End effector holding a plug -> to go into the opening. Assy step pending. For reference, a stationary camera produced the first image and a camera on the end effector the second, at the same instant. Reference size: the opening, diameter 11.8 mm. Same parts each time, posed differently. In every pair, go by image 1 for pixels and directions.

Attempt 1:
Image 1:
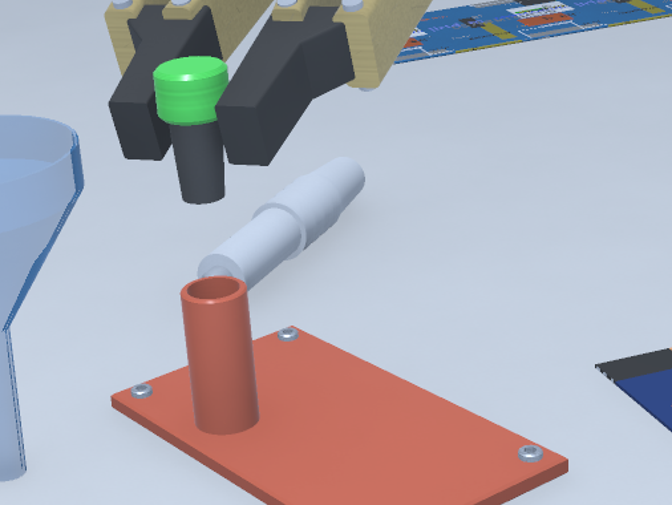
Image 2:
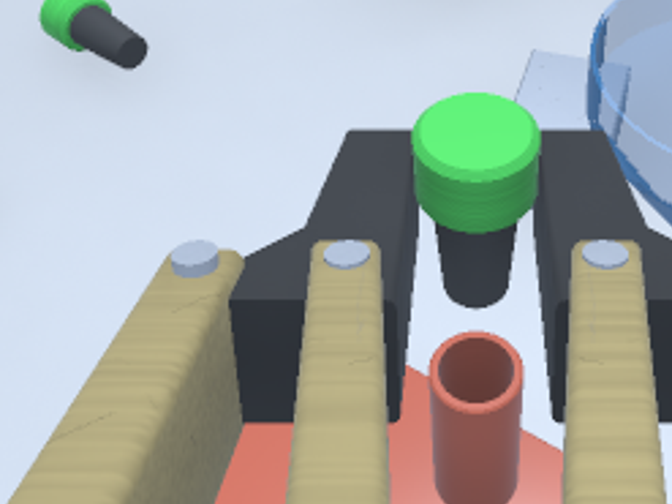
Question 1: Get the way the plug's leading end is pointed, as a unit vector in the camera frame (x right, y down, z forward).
[0.10, 0.93, 0.36]

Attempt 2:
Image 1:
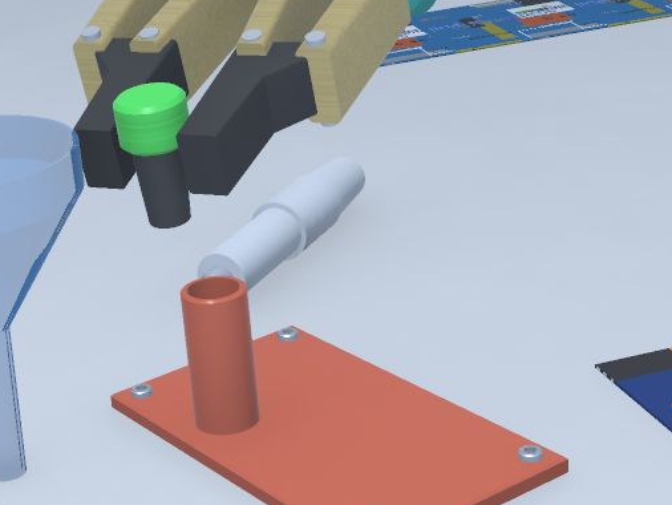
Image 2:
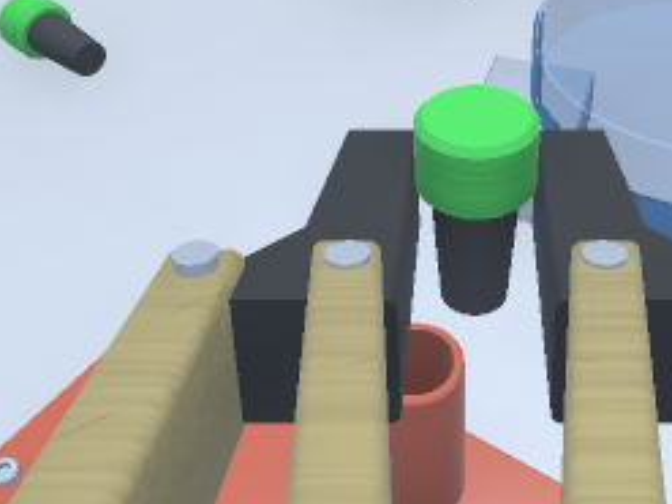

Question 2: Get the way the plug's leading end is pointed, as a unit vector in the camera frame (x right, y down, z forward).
[0.15, 0.89, 0.44]
